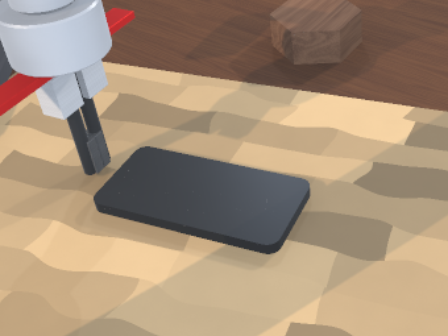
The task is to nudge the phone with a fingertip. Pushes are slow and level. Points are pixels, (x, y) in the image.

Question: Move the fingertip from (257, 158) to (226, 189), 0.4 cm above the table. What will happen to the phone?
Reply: It slides, and turns clockwise by about 15° (seen from above).
